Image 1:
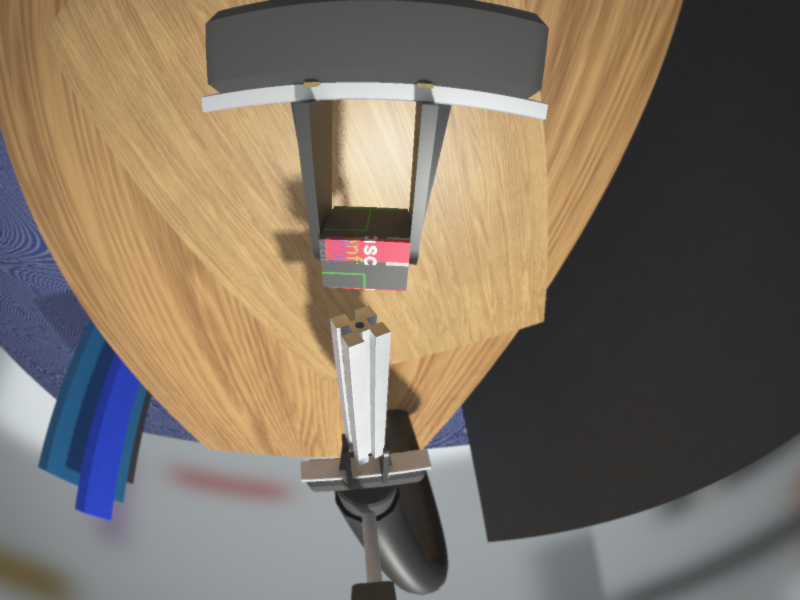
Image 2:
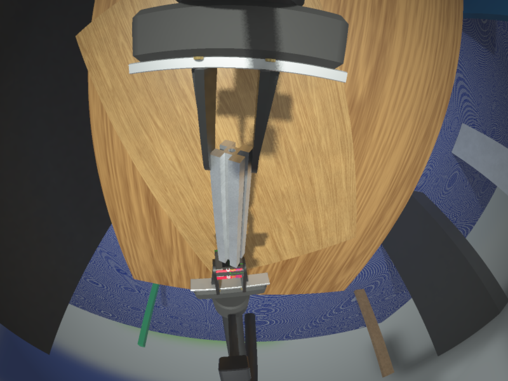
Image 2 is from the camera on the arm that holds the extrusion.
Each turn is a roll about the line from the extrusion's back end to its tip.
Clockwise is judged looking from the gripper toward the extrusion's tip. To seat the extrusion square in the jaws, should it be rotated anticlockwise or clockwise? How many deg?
22° anticlockwise

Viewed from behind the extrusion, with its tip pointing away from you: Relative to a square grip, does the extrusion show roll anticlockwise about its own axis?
No
